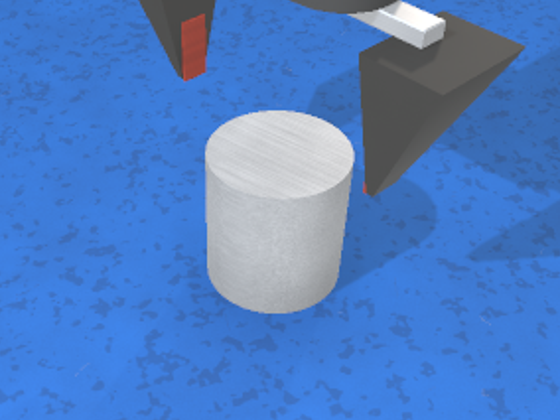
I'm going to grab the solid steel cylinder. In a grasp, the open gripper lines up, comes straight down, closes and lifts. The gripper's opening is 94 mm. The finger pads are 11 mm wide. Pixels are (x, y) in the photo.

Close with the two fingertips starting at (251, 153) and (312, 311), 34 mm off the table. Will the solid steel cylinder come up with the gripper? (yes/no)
yes
